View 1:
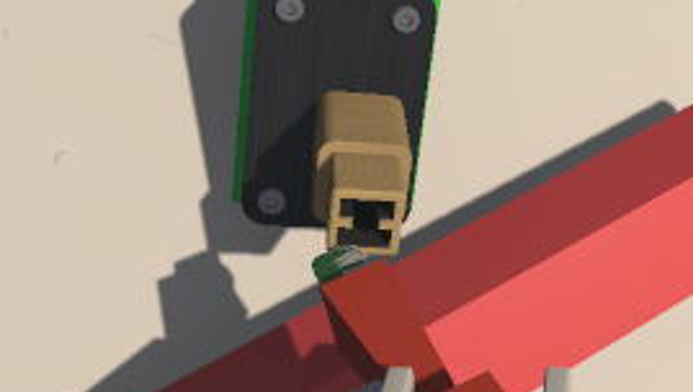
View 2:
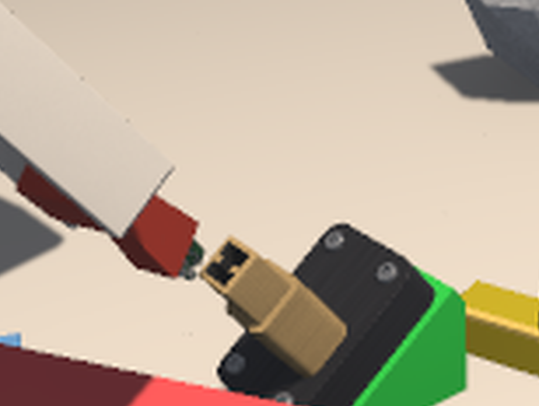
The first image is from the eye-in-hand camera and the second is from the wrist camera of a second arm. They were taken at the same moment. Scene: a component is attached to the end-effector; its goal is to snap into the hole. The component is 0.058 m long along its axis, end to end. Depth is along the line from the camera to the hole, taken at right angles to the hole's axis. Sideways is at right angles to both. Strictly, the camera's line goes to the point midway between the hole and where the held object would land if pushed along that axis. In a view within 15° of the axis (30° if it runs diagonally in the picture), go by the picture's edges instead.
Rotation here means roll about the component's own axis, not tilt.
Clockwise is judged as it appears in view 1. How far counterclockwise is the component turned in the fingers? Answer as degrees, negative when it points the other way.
6
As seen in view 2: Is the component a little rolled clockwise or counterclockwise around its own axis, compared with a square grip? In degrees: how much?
Counterclockwise, 6°
